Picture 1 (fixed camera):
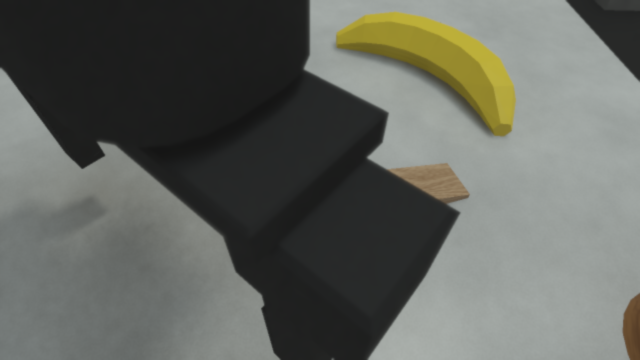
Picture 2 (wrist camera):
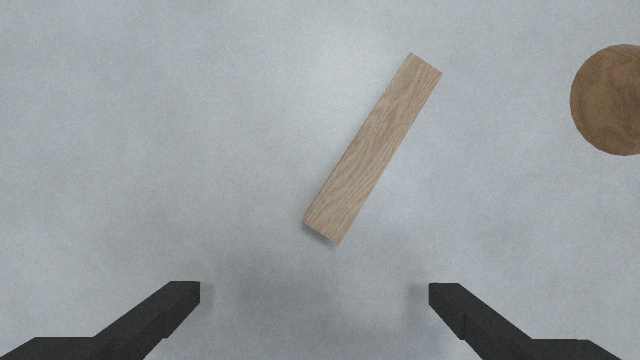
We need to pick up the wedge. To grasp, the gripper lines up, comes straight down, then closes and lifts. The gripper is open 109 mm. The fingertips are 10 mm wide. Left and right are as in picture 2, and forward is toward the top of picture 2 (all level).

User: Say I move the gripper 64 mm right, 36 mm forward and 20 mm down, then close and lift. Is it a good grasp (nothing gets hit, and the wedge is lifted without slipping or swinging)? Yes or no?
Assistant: No
